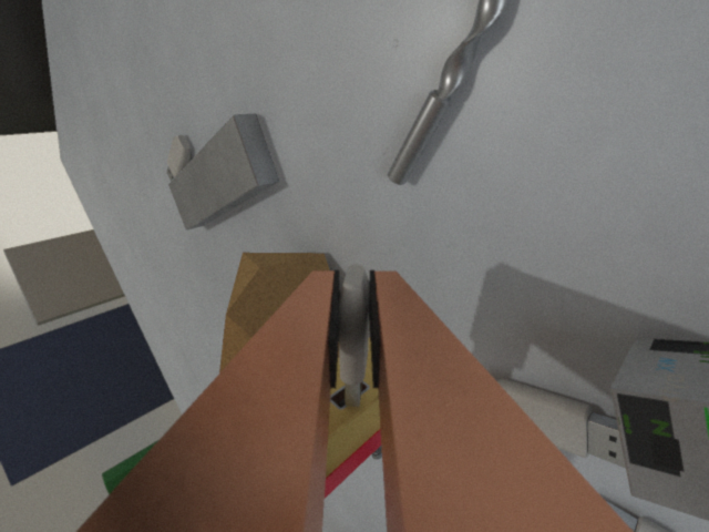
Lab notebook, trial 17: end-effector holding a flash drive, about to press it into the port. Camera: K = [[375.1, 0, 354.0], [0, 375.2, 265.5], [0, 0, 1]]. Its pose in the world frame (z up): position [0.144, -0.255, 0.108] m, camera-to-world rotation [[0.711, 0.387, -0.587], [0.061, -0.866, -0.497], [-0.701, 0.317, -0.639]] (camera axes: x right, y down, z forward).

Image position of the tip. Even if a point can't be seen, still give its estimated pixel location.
x=354, y=391
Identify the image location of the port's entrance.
x=349, y=392
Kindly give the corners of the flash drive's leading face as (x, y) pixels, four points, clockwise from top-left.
x=350, y=377, x=363, y=378, x=359, y=407, x=345, y=406
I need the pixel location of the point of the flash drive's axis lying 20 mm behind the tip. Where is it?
x=354, y=344
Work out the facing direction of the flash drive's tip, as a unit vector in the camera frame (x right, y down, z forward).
[0.00, 0.87, 0.50]
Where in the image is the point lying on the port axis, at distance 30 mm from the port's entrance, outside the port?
x=356, y=320
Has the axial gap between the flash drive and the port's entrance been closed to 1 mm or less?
yes
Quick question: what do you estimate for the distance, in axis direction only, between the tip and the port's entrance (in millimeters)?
0.3 mm
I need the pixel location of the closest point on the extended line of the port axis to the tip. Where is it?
x=349, y=392
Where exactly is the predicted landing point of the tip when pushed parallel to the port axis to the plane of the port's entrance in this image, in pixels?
x=354, y=392
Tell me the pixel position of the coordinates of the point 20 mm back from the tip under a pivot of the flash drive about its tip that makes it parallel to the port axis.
x=359, y=345
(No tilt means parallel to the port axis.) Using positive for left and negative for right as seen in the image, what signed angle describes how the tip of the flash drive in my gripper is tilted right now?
-4.4°
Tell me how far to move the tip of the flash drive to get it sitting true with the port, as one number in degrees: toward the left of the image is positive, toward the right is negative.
4.4°
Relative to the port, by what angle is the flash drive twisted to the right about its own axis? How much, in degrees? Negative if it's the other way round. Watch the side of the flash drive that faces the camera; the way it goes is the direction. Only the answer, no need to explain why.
37.5
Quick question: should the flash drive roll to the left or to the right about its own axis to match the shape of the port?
left
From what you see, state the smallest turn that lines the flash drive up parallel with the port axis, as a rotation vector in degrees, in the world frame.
[-2, 0, -4]
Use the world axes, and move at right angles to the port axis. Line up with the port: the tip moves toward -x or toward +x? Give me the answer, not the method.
-x
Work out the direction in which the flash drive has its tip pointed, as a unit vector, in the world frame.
[0.04, -1.00, -0.04]
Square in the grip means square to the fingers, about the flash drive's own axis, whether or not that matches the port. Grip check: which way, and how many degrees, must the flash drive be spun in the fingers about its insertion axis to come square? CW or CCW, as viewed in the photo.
CCW 7.1°
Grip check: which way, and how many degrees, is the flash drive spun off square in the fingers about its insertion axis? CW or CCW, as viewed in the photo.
CW 7.1°
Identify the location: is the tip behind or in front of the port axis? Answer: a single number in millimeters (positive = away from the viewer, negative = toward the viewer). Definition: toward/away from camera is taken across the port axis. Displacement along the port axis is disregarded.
0.3
